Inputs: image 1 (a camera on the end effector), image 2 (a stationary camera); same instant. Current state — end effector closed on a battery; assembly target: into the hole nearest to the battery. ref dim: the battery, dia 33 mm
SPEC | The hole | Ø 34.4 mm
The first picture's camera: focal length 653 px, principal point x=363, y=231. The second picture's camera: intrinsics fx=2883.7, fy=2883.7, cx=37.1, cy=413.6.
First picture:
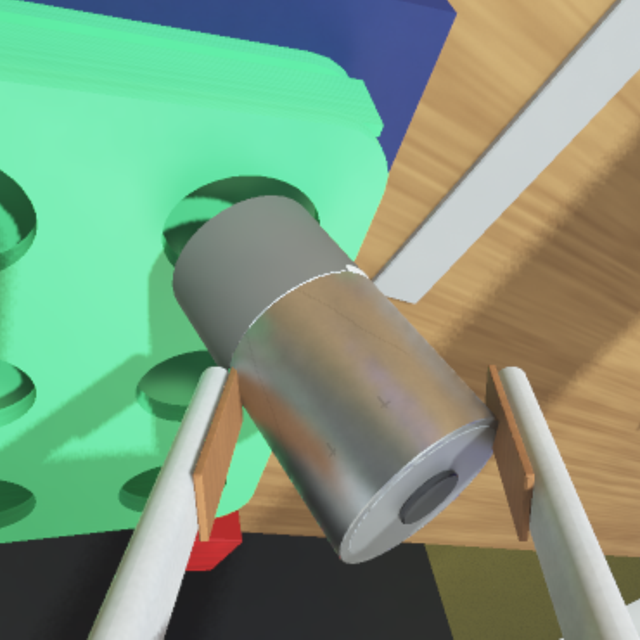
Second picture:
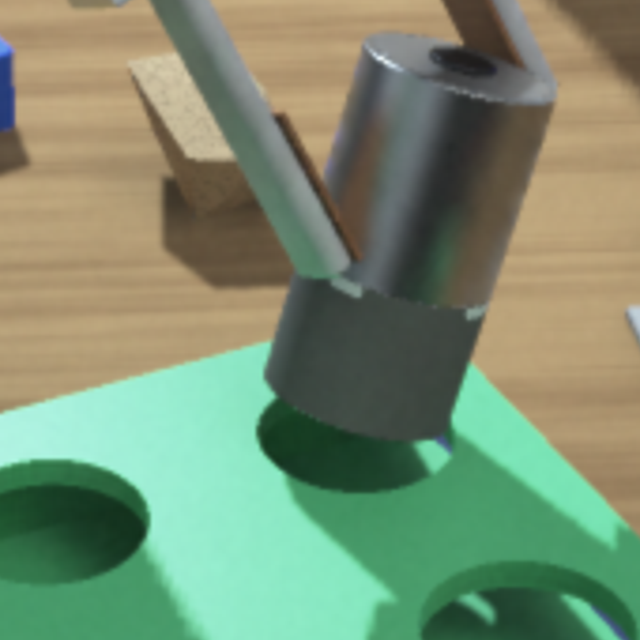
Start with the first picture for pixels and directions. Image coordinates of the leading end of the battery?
x=245, y=258

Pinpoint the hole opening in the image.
x=243, y=236

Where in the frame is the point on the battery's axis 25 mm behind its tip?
x=307, y=339

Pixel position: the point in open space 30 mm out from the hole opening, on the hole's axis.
x=262, y=346

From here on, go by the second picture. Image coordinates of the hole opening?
x=355, y=433

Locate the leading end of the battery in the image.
x=355, y=400

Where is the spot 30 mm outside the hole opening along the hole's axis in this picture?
x=361, y=288

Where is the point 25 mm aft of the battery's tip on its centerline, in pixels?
x=397, y=267

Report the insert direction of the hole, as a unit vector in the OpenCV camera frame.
[0.03, 0.81, 0.58]

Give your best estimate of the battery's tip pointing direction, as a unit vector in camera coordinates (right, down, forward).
[-0.24, 0.90, 0.37]

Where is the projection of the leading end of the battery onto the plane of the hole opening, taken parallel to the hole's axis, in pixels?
x=353, y=433

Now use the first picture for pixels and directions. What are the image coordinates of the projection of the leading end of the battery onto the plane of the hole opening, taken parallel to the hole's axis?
x=241, y=236

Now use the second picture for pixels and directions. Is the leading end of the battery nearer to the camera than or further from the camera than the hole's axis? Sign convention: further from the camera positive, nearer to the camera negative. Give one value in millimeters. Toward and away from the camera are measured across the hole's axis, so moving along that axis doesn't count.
0

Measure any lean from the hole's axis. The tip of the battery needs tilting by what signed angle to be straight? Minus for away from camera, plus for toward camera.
-15°

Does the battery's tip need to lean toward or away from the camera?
It needs to lean away from the camera.
